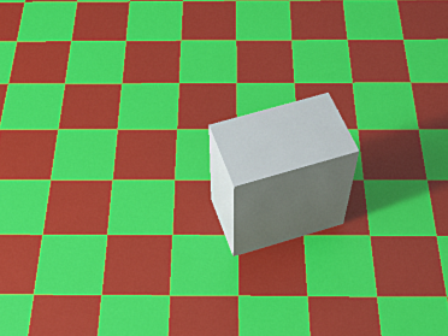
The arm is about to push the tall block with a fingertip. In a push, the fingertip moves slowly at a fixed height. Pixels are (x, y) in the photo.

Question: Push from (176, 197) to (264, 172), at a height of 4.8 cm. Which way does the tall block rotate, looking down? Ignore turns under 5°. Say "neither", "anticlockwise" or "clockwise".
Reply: anticlockwise

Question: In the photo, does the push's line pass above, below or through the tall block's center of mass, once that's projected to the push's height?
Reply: Below it

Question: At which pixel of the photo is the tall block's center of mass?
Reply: (279, 176)

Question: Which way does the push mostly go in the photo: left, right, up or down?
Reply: right
